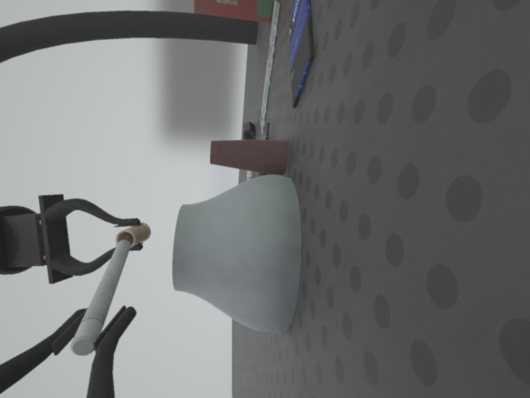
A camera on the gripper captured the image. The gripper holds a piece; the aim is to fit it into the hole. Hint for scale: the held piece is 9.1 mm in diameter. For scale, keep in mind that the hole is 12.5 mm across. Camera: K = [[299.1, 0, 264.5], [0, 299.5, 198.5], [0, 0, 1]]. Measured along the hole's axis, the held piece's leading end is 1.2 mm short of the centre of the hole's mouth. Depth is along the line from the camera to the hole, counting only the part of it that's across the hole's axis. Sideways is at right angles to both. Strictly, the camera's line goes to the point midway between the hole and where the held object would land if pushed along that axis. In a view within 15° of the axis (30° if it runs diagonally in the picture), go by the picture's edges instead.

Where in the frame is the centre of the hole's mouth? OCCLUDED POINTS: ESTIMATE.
[125, 239]

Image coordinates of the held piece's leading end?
[127, 236]

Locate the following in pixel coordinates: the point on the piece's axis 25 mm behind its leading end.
[123, 247]

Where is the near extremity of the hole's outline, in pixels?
[132, 236]

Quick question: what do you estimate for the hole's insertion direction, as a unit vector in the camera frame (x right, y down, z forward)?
[-0.09, -0.05, 0.99]

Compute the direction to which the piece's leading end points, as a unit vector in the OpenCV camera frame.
[-0.29, -0.21, 0.93]

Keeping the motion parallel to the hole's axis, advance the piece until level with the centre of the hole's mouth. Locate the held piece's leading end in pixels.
[128, 236]

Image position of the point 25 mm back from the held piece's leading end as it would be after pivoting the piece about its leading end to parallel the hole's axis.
[115, 242]

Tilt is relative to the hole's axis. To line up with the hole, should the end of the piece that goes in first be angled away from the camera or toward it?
toward

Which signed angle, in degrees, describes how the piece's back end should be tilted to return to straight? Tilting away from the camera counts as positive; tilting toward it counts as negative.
+7°

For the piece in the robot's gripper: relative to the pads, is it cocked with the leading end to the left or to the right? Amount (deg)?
19° left

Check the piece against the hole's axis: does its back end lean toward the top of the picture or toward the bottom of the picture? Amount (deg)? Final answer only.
14° down

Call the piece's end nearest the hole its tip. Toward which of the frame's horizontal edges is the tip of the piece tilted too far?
Toward the top edge

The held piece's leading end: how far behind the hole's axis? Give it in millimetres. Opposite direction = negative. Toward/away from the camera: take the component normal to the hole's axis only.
-3.2
